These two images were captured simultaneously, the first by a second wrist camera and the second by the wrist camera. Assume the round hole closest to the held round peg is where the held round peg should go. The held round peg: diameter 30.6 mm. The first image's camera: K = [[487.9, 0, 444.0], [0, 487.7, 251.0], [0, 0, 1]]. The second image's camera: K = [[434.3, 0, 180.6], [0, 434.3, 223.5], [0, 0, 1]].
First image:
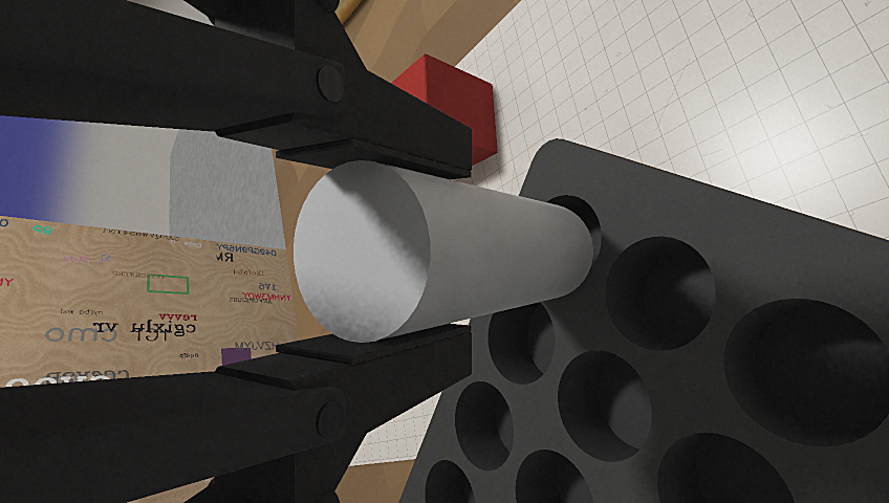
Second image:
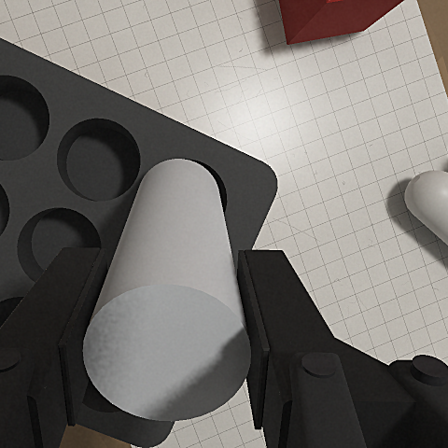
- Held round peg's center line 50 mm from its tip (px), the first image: [470, 251]

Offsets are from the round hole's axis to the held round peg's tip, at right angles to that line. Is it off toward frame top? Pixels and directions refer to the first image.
No

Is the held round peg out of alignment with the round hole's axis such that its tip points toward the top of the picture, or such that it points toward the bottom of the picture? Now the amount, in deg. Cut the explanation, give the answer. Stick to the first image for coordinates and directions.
Up, 3°
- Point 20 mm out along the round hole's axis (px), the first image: [518, 233]
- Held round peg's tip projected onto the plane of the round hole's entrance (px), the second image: [177, 199]
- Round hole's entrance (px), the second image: [187, 199]
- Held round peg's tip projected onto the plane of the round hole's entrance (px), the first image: [558, 253]
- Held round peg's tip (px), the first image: [545, 251]
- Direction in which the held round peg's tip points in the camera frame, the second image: [0.02, -0.37, 0.93]

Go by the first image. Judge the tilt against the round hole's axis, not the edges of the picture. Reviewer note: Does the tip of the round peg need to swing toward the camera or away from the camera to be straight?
The tip needs to swing 20° toward the camera.

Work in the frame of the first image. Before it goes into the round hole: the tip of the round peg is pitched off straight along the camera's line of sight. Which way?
Away from the lens
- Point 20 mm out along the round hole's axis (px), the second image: [193, 199]
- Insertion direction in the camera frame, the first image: [0.78, 0.11, 0.62]
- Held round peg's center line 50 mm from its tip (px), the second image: [174, 259]
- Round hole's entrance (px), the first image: [559, 241]
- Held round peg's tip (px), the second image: [178, 199]

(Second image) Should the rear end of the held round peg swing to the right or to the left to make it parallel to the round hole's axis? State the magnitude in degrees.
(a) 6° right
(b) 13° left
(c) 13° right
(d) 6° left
a

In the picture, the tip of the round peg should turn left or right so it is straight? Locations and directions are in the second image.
left

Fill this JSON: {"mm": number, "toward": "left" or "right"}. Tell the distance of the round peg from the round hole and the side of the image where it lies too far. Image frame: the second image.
{"mm": 4.0, "toward": "left"}
